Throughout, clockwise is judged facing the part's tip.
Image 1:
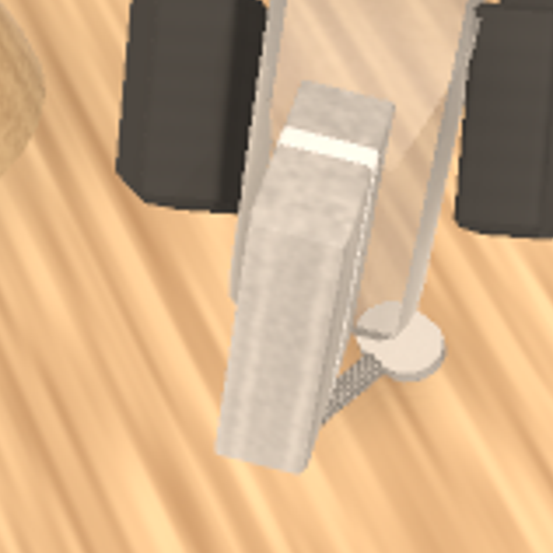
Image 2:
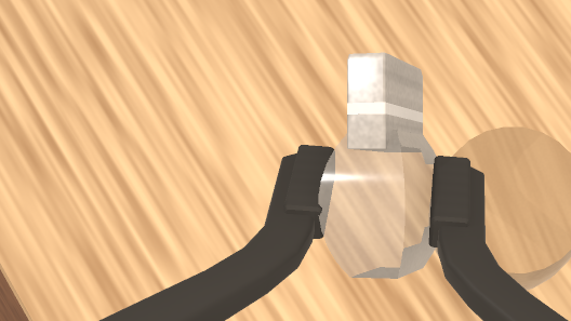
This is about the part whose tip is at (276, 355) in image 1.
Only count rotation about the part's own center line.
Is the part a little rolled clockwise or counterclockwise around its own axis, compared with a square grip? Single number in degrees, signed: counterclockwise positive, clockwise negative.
-16
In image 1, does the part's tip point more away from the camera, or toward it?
Toward
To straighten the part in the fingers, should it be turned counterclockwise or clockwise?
Counterclockwise
